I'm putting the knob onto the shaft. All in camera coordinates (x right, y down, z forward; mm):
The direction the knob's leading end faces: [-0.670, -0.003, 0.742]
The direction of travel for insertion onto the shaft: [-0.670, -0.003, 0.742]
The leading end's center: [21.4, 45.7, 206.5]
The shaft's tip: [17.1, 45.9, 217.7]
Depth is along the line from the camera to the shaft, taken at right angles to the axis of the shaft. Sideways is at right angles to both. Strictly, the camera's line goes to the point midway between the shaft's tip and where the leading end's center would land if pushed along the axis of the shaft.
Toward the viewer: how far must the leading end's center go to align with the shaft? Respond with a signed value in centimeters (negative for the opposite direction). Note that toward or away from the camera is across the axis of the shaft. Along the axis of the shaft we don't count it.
-0.4

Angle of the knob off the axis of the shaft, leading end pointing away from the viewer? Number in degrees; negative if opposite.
0

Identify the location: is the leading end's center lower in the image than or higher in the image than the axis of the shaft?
Lower

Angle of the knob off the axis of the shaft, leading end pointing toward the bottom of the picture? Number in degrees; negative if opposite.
0
